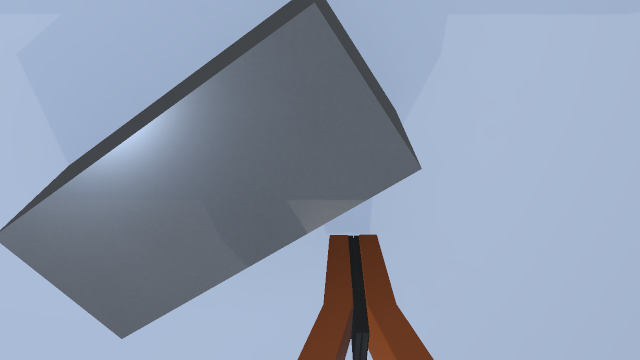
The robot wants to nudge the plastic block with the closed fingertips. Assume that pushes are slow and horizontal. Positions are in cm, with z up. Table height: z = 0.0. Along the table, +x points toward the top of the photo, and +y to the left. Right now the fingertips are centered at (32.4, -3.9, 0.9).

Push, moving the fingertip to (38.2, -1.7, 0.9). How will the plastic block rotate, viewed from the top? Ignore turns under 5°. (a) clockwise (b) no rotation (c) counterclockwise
c
